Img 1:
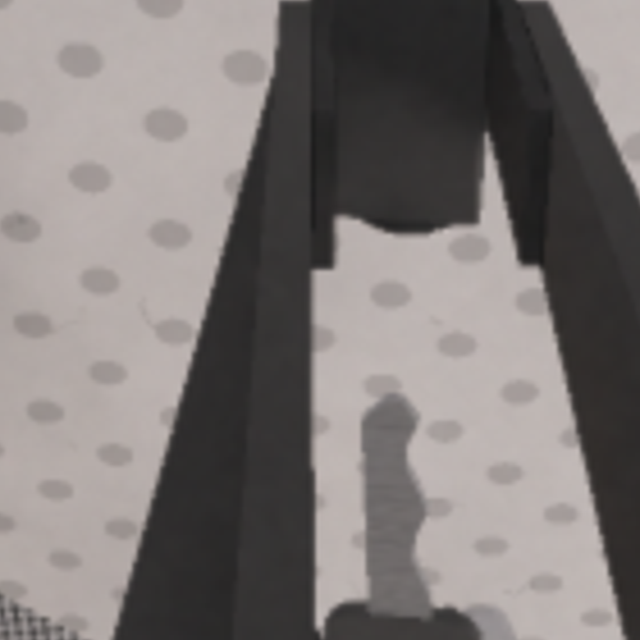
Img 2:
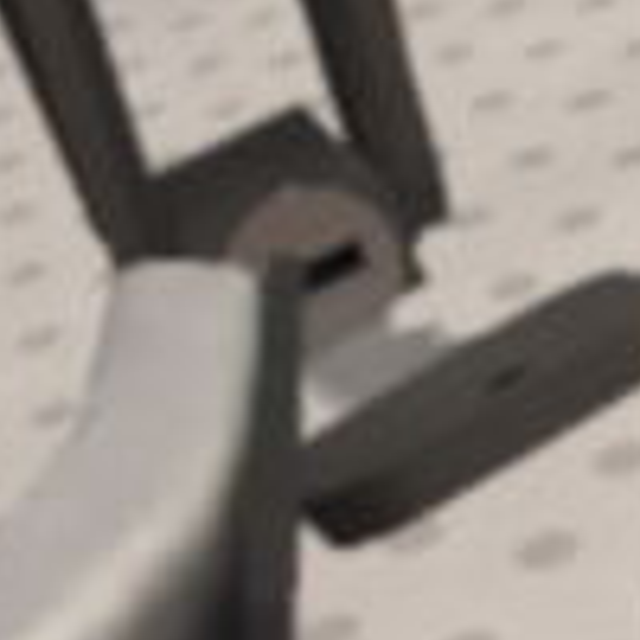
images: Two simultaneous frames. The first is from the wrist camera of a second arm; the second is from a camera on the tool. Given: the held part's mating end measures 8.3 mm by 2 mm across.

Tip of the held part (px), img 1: (394, 398)
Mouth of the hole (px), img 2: (313, 276)
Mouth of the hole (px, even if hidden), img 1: (409, 197)
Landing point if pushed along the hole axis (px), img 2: (284, 256)
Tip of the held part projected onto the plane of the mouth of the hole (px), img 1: (396, 209)
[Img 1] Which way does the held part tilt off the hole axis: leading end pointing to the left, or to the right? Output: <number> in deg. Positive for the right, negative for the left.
-2
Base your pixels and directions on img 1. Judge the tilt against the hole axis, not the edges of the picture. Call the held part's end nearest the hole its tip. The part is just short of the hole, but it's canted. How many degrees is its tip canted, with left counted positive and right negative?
+2°
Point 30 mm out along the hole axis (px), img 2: (390, 376)
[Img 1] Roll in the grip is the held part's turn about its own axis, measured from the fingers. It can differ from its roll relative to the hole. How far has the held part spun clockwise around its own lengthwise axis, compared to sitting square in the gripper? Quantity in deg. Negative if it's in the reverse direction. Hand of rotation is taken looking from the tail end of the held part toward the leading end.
-31
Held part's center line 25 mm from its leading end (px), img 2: (420, 377)
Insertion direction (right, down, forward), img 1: [-0.02, -0.84, -0.54]
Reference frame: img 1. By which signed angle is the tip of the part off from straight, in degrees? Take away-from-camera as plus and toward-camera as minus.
+11°
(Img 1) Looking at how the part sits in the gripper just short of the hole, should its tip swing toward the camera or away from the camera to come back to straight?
Its tip should swing 11° toward the camera.
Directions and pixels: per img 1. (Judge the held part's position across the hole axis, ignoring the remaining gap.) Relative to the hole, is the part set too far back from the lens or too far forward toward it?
Too far forward toward the lens, 2 mm.
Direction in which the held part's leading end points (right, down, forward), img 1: [-0.04, -0.93, -0.37]
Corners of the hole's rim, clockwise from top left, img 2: (254, 286), (357, 235), (371, 265), (269, 317)
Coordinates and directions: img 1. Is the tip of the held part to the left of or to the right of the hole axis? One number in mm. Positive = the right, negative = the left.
-2
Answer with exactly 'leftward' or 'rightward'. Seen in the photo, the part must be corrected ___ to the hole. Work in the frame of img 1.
rightward
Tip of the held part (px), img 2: (355, 351)
